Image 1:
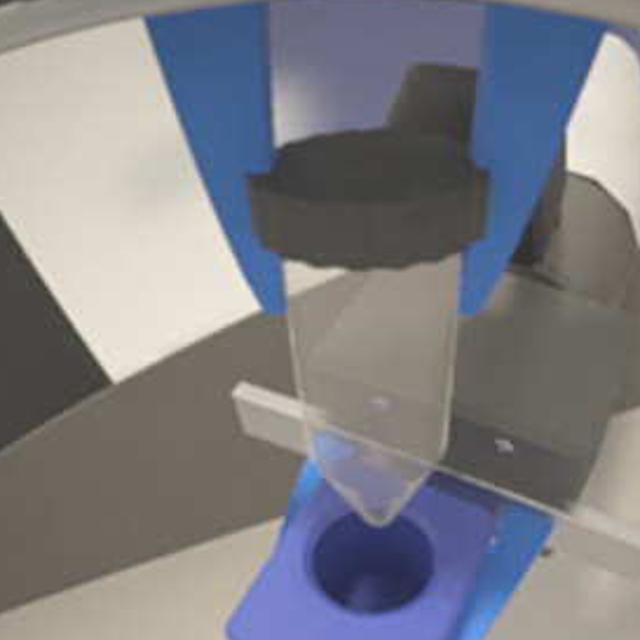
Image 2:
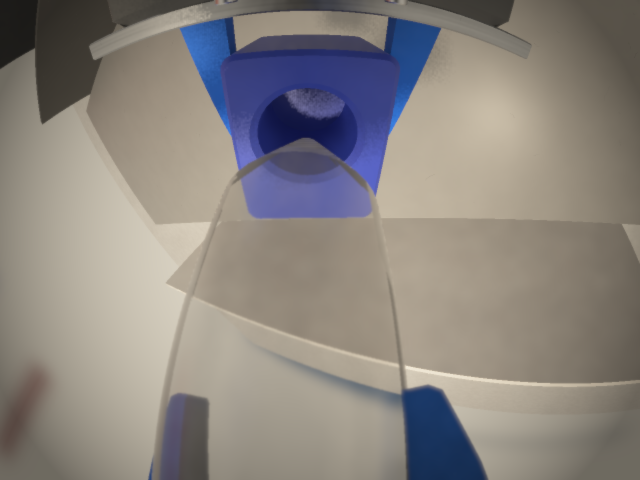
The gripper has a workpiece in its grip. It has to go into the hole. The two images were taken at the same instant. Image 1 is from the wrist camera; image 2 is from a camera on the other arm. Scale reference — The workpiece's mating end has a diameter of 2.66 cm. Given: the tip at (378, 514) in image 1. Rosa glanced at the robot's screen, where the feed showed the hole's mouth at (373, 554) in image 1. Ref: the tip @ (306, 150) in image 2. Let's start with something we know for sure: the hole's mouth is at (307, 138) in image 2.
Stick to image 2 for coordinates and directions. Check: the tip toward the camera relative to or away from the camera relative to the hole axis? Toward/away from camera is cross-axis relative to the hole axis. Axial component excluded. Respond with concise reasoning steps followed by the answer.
Image 2: tip at (306, 150), hole at (307, 138)
Image 1: tip at (378, 514), hole at (373, 554)
Let g be the gap along the axis, d the offset away from image 2's camera, and s the offset to the right in image 2
s ≈ -0.3 mm
In image 2 it looks 2.8 mm out along the axis: 0.47 g + 0.88 d = 2.8
In image 1 it looks 8.8 mm out along the axis: 0.53 g - 0.76 d - 0.39 s = 8.8
Solving: g = 11.9 mm, d = -3.2 mm
Answer: Toward

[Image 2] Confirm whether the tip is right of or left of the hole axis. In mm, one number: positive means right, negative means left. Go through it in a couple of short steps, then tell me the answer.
Tip at (306, 150), hole at (307, 138)
Gap along the axis ≈ 12.0 mm
Pushed straight in, it lands at (306, 128)
Its miss has a component of 0.9 px left
Scale that way ≈ 3.59 px/mm
Offset = 0.9 / 3.59 = 0.3 mm
Answer: -0.3

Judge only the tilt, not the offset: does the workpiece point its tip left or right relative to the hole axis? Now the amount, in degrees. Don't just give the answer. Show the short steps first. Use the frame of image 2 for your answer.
Tip at (306, 150)
50 mm back along its center line: (286, 385)
If it were straight, that would be at (305, 387)
The difference has a component of 18.8 px left
At about 8.65 px/mm, that's 18.8 / 8.65 = 2.2 mm
Its back end leans asin(2.2 / 50) = 3° that way, so its tip points right
Answer: Right, 3°

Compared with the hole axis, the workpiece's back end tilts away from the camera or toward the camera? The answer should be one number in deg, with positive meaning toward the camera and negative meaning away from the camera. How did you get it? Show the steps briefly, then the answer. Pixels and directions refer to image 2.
Tip at (306, 150)
50 mm back along its center line: (286, 385)
If it were straight, that would be at (305, 387)
The difference has a component of 1.0 px toward the camera
At about 1.02 px/mm, that's 1.0 / 1.02 = 1.0 mm
Its back end leans asin(1.0 / 50) = 1° that way, so its tip points away from the camera
Answer: 1

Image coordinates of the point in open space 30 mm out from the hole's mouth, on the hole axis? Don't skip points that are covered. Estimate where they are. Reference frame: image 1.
(373, 471)

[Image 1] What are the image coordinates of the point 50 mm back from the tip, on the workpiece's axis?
(372, 321)

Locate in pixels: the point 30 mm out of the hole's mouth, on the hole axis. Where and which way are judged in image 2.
(306, 212)

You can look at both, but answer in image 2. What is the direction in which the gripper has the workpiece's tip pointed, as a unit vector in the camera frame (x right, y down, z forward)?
[0.01, -0.76, 0.65]

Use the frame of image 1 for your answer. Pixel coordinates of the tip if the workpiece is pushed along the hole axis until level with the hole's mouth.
(378, 543)

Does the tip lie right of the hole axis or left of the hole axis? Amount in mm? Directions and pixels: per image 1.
Right, 1.2 mm

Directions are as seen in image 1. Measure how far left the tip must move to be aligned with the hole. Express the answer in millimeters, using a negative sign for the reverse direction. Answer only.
1.2
